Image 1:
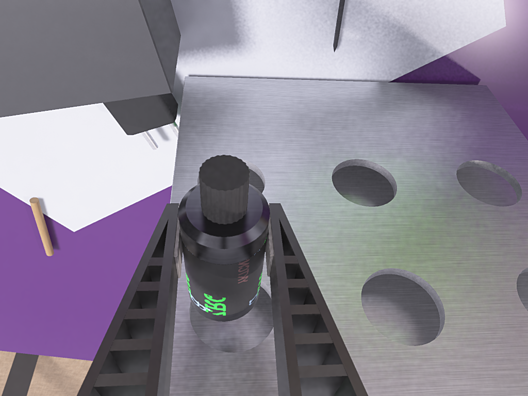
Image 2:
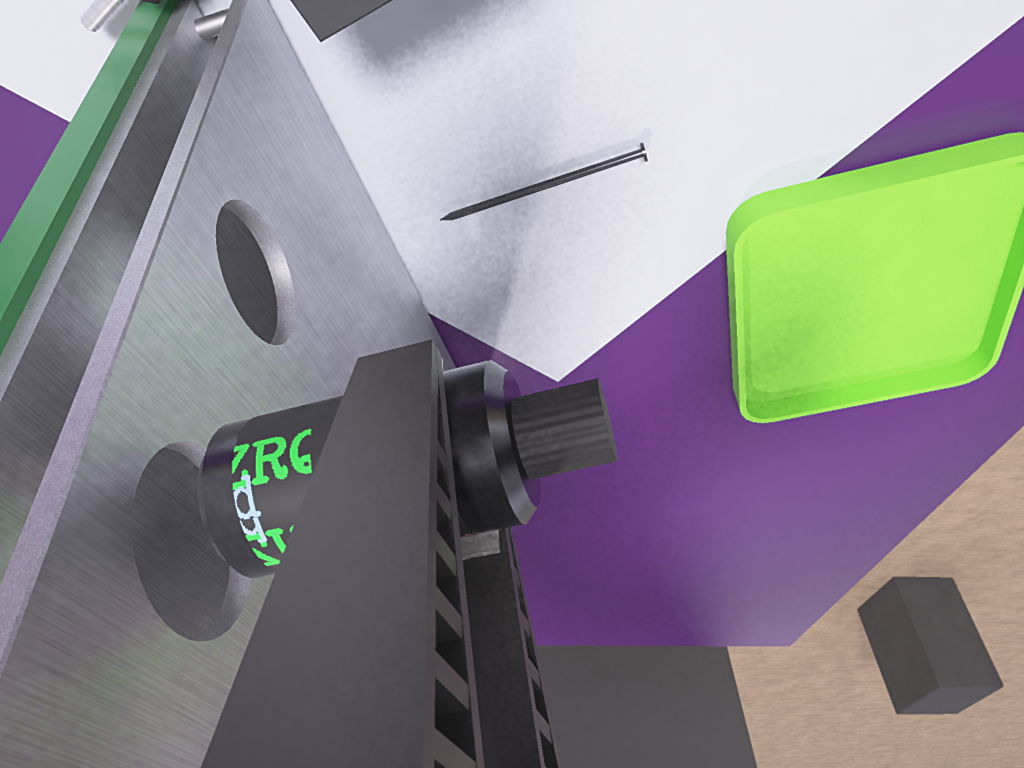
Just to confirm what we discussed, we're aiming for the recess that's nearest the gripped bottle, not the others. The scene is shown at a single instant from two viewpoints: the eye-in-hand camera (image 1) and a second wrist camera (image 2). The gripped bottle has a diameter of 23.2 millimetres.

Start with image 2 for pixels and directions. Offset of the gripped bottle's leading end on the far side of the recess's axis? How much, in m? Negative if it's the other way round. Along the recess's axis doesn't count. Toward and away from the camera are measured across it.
-0.001
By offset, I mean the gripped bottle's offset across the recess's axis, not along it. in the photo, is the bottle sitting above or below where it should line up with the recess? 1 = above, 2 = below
1
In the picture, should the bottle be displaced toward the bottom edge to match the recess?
Yes
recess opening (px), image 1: (233, 308)
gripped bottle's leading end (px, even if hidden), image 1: (224, 290)
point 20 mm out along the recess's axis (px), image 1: (234, 279)
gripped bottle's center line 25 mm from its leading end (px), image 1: (224, 248)
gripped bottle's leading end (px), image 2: (236, 501)
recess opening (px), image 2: (199, 538)
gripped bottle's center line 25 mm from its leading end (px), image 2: (393, 466)
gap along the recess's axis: 0.007 m
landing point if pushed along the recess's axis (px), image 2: (191, 511)
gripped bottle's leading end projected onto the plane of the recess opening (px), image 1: (224, 301)
